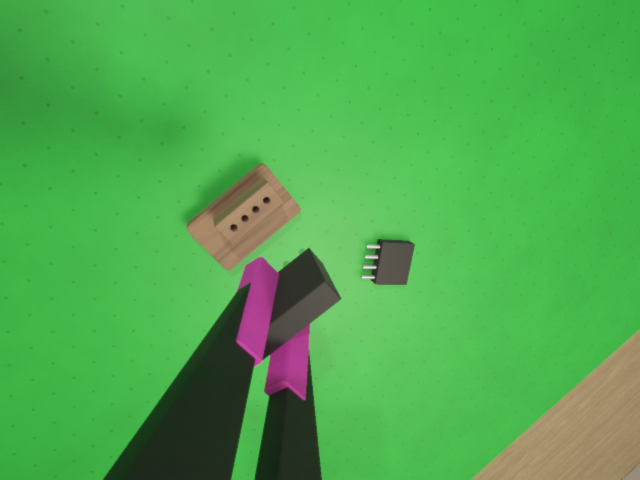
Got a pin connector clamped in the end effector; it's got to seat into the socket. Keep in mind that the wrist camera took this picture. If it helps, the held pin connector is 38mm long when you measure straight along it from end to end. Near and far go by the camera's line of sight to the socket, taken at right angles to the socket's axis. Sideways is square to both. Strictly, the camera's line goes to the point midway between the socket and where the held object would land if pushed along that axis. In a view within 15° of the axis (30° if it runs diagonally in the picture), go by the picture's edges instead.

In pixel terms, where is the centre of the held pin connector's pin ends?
(278, 270)

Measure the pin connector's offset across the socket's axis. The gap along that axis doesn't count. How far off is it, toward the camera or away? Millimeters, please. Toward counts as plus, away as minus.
-7 mm

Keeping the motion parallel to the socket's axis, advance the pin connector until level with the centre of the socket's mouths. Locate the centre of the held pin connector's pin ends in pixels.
(254, 225)

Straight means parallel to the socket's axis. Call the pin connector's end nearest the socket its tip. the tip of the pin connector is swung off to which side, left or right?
right

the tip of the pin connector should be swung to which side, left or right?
left

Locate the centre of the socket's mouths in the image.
(250, 214)

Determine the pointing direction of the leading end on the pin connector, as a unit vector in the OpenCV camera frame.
[-0.24, -0.36, 0.90]

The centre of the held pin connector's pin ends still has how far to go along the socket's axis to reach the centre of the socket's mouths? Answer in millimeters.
Can't tell exactly when looking along the axis: probably 53 to 76 mm. A side view would settle it.

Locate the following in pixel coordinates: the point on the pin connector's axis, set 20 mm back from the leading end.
(284, 294)

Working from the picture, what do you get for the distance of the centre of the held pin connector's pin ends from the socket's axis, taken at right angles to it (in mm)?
7
